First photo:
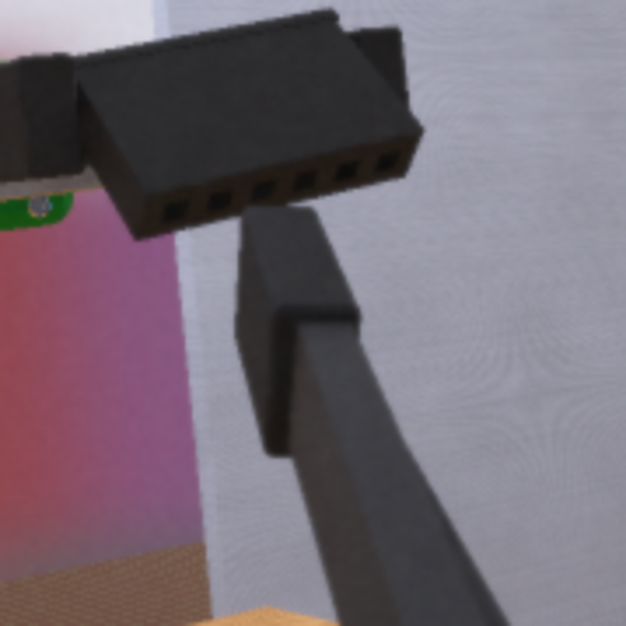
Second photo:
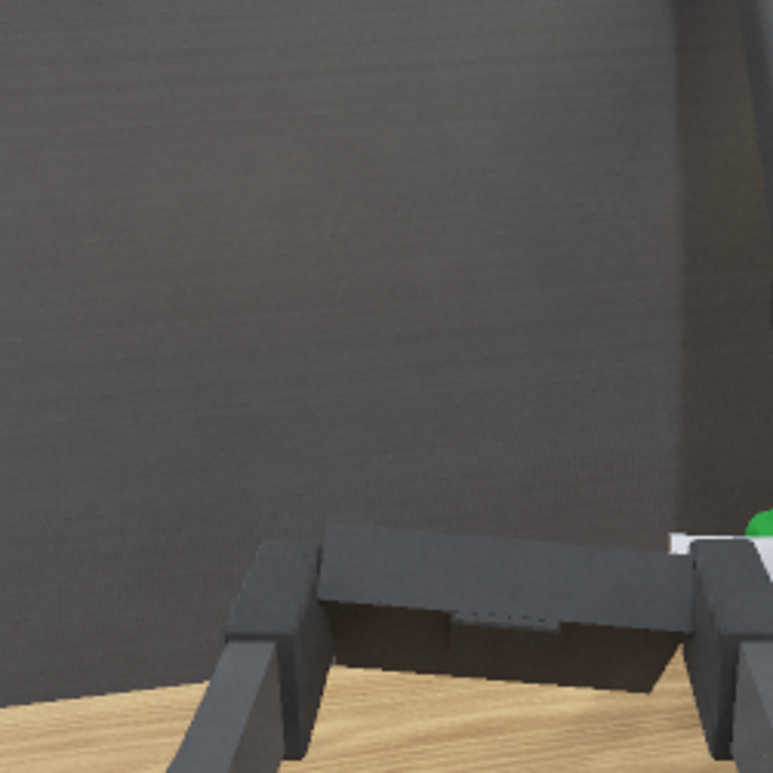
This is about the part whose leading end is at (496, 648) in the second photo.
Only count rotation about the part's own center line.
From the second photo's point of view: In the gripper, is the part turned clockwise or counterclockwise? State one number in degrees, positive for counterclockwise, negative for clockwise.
-4
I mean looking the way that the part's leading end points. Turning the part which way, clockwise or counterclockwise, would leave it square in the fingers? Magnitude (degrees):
counterclockwise, 4°
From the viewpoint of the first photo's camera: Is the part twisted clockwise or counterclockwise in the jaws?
counterclockwise
